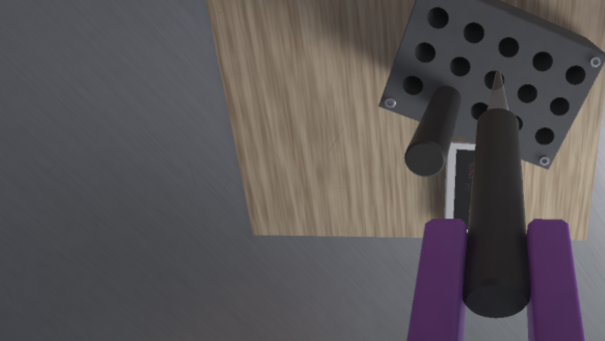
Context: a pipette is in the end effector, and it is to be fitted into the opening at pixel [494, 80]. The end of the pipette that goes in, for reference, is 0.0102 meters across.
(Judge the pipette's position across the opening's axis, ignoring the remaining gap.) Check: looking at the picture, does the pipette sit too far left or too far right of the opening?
Too far right
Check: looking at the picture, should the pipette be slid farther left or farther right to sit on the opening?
Farther left
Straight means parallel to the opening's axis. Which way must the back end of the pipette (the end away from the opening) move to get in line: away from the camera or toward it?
Toward it
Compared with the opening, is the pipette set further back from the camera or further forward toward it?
Further forward
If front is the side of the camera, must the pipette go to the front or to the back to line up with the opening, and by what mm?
To the back, 11 mm.
